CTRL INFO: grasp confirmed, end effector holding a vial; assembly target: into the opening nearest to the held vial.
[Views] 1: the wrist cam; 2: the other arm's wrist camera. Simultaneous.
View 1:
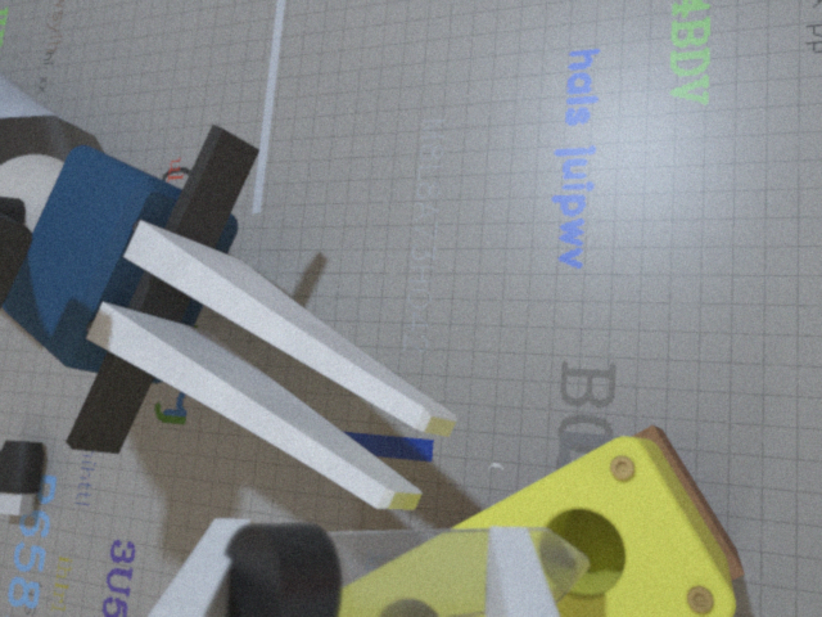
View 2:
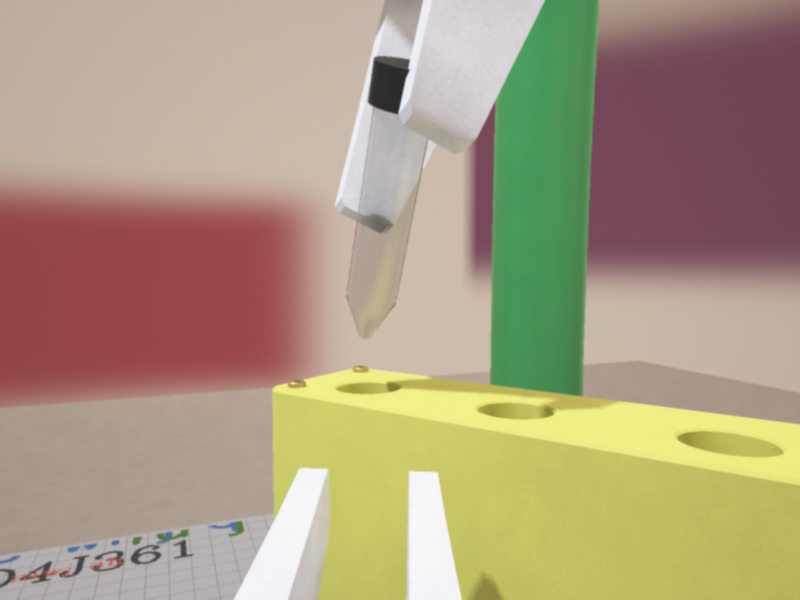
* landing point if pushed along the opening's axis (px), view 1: (592, 553)

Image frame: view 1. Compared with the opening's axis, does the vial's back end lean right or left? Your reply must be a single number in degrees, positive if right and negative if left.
-28
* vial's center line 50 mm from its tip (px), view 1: (358, 580)
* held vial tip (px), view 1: (581, 563)
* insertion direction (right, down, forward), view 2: [0.00, 1.00, 0.06]
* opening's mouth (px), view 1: (581, 552)
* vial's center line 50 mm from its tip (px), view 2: (397, 146)
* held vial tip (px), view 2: (364, 335)

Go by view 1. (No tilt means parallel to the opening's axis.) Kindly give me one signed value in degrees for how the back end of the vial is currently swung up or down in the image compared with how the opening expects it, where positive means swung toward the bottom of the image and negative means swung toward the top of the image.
-3°
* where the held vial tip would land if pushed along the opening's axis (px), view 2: (364, 385)
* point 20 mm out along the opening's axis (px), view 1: (563, 567)
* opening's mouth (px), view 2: (367, 386)
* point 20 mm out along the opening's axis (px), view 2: (367, 310)
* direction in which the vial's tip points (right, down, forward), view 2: [-0.17, 0.85, 0.49]
